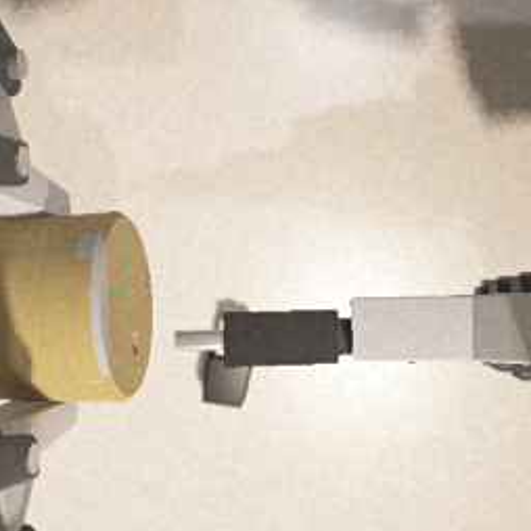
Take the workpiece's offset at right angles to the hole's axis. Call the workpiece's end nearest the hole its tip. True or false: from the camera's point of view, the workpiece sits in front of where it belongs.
False
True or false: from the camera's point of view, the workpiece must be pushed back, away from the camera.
False
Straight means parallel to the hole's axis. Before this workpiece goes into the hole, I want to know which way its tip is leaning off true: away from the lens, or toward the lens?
Toward the lens
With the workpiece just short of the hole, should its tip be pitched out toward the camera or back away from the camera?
Back away from the camera
